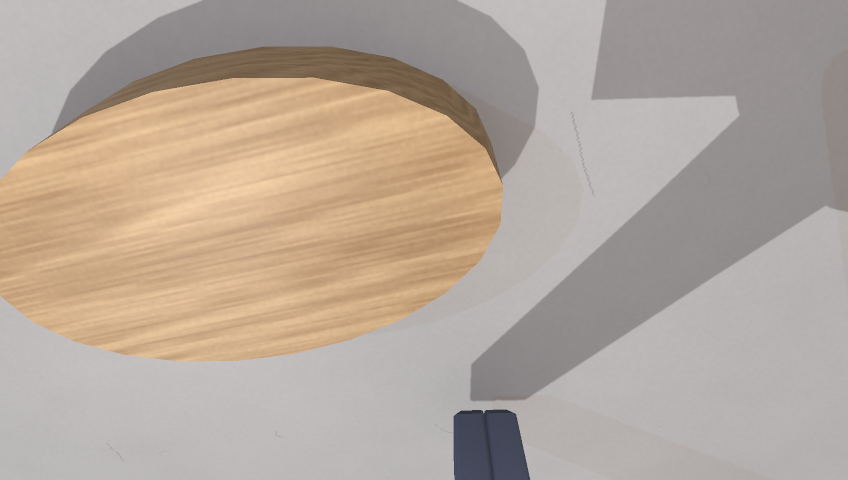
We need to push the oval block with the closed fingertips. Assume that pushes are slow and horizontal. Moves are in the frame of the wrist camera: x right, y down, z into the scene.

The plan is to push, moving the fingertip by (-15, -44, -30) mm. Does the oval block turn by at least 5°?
Yes

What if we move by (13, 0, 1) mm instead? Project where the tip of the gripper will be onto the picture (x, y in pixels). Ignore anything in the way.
(545, 422)
